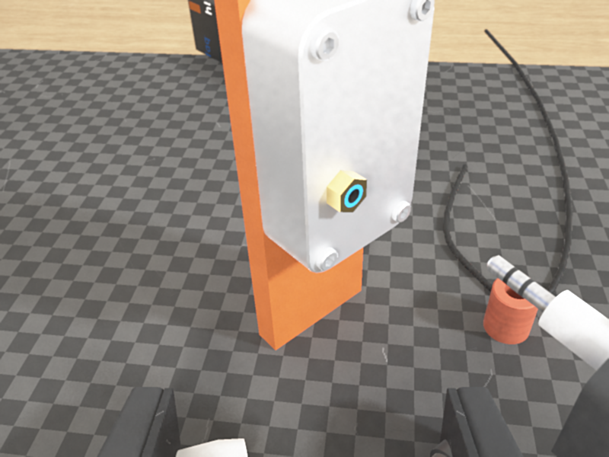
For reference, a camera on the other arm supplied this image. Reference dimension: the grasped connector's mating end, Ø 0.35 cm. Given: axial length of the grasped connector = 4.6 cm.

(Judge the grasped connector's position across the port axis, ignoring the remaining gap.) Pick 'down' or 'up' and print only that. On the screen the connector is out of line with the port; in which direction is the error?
up

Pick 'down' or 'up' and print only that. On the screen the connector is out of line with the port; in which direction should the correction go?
down

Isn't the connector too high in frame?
Yes

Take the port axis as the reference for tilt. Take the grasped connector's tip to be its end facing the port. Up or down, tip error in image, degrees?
Up 5°

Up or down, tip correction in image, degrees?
Down 5°

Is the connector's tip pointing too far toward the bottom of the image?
No

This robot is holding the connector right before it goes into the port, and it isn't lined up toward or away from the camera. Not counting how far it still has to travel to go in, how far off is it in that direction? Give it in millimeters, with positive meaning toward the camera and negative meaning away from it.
+2 mm
